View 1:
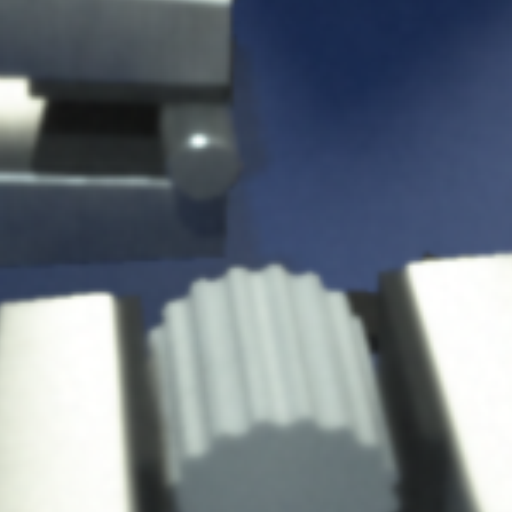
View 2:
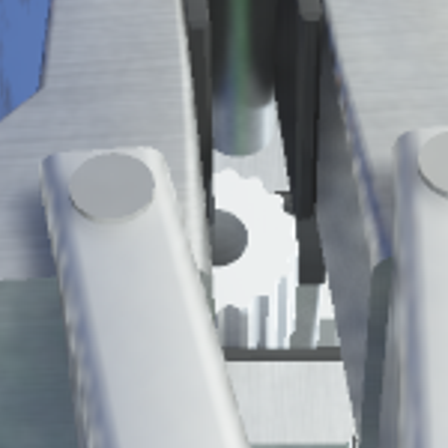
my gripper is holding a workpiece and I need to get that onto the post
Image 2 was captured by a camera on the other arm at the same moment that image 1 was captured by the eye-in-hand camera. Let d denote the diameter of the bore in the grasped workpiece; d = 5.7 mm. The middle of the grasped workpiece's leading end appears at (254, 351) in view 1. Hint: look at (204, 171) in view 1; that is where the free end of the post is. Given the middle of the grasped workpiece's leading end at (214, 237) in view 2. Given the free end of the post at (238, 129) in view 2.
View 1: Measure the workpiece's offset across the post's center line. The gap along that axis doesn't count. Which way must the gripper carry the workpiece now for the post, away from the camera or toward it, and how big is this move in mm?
Toward the camera, 2 mm.
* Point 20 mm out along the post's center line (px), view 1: (233, 351)
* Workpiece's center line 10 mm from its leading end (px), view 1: (272, 457)
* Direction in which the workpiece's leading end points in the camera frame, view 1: [-0.05, -0.64, 0.77]
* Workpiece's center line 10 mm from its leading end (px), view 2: (215, 296)
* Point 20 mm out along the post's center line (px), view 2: (238, 265)
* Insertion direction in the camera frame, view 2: [-0.08, -0.66, -0.74]
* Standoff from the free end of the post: 18 mm
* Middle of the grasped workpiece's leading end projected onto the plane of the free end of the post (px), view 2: (211, 114)
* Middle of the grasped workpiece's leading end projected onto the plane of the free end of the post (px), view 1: (226, 191)
